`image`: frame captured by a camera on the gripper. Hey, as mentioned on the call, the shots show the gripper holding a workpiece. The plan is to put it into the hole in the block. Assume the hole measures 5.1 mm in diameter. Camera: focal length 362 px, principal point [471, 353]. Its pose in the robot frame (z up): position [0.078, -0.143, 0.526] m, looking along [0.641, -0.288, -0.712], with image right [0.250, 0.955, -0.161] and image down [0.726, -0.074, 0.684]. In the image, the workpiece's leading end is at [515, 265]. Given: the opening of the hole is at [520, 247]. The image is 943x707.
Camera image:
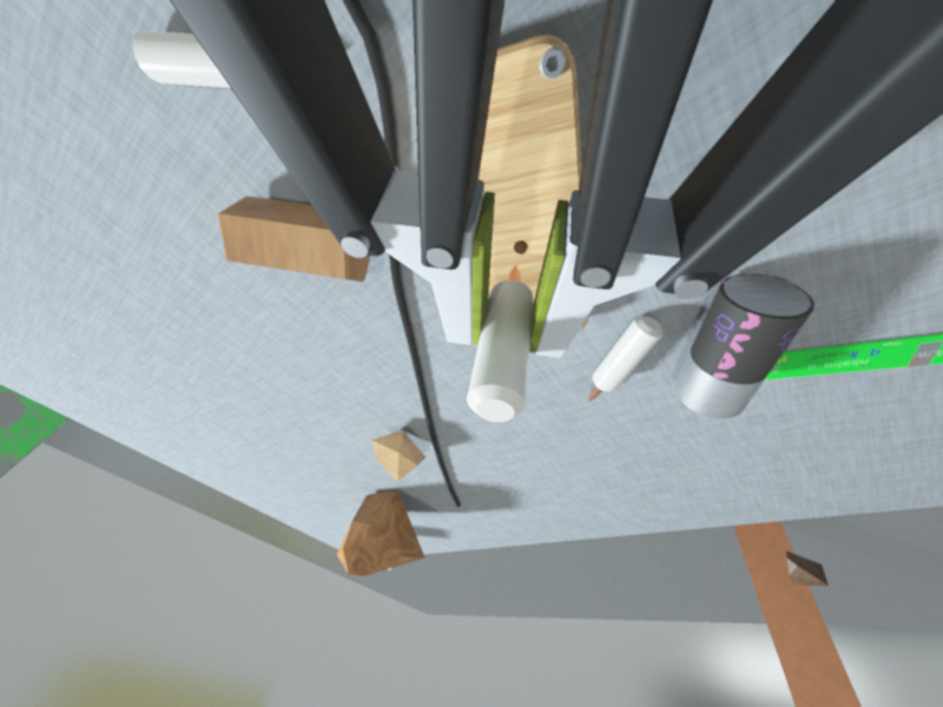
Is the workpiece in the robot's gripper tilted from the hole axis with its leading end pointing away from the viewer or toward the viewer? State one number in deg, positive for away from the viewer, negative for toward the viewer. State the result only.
-3.1
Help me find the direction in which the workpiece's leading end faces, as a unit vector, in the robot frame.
[-0.05, 0.02, -1.00]
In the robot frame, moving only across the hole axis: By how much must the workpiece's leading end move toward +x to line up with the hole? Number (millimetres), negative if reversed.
3.5
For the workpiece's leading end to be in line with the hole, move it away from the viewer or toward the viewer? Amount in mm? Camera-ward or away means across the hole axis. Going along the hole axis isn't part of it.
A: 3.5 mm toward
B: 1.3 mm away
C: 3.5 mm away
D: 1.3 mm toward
C
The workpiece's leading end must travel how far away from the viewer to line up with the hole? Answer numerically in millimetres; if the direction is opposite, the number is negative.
3.5
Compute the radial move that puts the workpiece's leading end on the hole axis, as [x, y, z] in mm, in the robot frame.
[3.5, -0.3, 0.0]
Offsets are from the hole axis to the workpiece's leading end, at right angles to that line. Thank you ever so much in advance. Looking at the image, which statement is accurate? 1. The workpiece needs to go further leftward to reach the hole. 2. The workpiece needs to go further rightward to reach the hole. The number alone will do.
2
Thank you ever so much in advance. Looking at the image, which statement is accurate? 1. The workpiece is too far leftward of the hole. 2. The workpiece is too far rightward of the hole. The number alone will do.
1
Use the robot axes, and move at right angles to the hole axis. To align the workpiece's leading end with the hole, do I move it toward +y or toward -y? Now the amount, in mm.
0.3 mm -y
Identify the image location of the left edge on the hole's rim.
[513, 246]
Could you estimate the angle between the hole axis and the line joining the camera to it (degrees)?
27.3
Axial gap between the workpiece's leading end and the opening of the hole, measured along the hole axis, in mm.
18.2 mm
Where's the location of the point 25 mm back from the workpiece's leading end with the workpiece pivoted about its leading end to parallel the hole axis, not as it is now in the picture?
[508, 317]
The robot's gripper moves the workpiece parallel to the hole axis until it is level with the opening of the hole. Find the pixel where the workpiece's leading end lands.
[520, 237]
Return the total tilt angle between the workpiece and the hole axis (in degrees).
3.1
